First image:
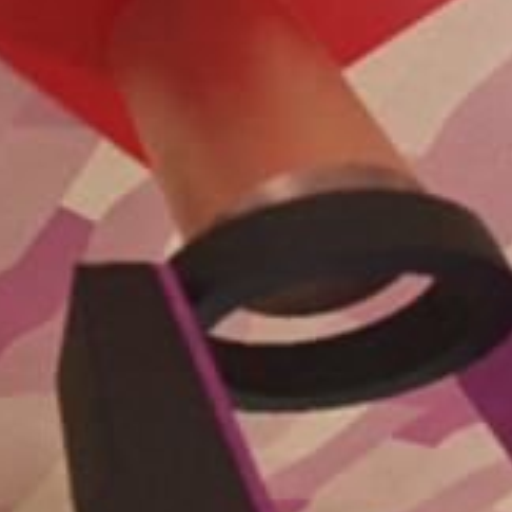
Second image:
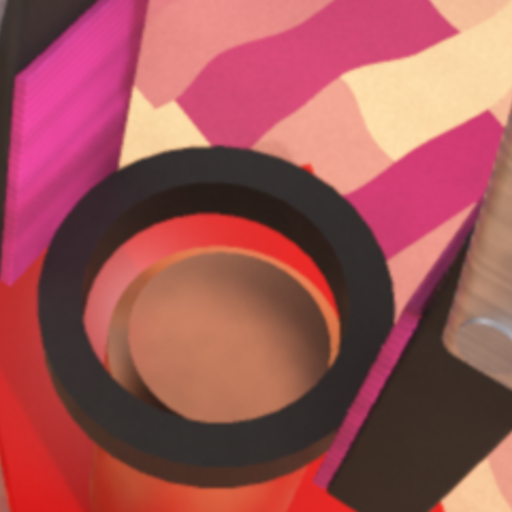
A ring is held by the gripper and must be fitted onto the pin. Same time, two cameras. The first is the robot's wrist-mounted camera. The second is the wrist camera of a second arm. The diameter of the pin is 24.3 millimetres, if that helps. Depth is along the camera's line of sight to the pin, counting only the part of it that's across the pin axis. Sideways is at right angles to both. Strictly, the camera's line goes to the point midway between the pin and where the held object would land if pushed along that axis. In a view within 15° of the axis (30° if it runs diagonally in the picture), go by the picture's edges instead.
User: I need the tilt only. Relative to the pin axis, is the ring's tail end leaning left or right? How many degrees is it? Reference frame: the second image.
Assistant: Left, 2.9°

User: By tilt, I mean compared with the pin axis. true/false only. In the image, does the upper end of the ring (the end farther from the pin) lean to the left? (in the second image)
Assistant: true

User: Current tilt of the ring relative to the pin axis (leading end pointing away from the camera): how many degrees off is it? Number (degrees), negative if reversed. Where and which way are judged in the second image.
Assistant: 6.6

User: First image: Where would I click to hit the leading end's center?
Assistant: (306, 284)

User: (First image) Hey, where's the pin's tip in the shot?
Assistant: (318, 259)

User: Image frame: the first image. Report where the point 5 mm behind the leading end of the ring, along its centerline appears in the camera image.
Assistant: (325, 327)

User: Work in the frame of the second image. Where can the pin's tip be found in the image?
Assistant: (229, 337)

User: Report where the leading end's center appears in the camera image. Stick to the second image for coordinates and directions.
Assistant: (210, 325)

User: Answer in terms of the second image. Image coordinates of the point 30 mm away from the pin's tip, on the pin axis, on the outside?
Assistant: (281, 155)

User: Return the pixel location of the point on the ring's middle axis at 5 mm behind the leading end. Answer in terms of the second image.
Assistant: (213, 303)

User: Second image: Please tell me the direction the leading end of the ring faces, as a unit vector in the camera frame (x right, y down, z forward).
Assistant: [0.06, 0.44, 0.89]

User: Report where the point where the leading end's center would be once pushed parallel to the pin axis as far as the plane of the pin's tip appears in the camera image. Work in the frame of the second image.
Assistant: (208, 336)

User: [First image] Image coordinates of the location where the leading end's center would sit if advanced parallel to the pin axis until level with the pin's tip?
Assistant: (298, 267)

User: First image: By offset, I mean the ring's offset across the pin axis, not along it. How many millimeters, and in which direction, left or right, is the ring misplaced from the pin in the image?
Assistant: 2 mm, left

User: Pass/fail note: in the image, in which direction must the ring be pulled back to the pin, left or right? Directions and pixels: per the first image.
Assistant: Right
